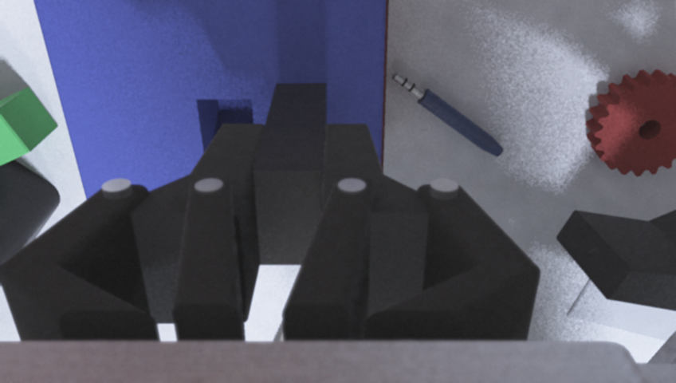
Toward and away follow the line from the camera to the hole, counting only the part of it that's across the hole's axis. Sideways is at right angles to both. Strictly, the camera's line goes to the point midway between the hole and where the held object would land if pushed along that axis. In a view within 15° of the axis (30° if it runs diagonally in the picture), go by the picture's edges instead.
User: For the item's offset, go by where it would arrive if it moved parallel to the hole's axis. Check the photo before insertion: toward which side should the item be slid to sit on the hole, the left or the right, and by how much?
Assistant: The left, 18 mm
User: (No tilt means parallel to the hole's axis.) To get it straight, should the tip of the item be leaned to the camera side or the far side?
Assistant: Lean it 2° to the camera side.
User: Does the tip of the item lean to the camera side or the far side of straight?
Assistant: It leans to the far side, by 2°.
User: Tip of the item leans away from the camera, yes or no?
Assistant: Yes
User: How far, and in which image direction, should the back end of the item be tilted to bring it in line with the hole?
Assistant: 2° to the left
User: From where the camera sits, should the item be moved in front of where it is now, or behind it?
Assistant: behind
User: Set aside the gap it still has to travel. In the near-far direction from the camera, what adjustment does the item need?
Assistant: Move it farther from the camera.
